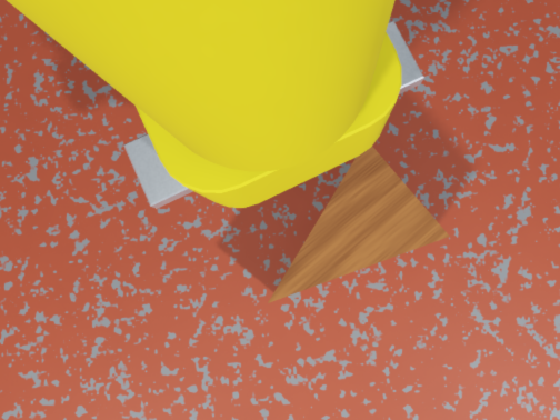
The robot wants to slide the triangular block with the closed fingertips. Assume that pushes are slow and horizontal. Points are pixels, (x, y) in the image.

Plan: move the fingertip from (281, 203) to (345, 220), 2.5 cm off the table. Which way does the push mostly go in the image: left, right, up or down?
right

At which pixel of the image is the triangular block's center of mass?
(358, 228)

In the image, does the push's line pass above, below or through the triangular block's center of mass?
Through it

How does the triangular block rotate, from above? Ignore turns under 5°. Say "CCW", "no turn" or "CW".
no turn
